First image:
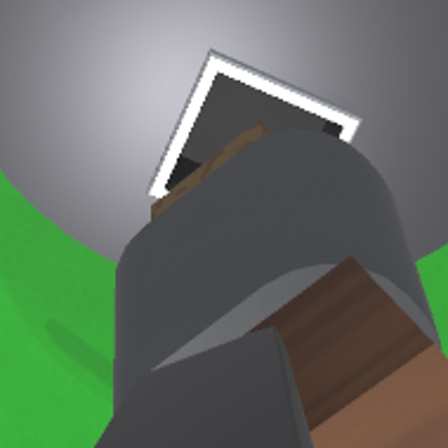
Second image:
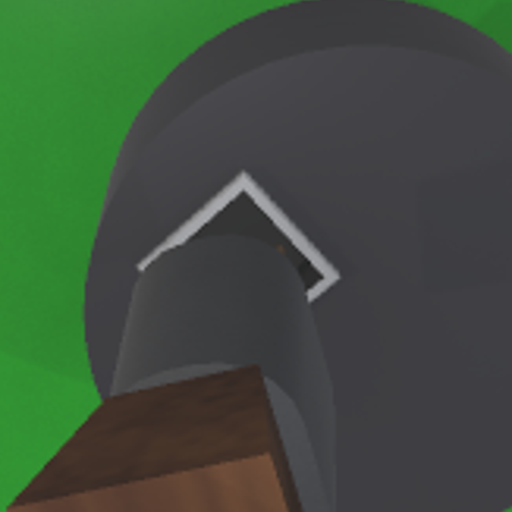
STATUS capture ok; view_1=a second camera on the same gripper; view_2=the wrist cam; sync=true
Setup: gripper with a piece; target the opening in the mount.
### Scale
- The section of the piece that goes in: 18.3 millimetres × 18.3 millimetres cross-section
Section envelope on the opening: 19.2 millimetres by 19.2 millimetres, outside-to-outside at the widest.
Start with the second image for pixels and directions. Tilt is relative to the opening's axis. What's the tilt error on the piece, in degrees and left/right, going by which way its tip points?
2° right
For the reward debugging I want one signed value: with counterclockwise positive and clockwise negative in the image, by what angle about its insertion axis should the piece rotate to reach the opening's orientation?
27°
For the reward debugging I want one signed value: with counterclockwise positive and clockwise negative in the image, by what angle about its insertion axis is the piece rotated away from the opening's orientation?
-27°
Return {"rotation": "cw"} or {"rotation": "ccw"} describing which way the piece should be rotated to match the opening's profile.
{"rotation": "ccw"}
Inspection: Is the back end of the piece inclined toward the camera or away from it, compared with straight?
The back end is inclined 4° away from the camera.
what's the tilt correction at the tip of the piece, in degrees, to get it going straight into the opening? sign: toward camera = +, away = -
-4°
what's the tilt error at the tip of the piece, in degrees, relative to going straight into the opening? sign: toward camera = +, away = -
+4°
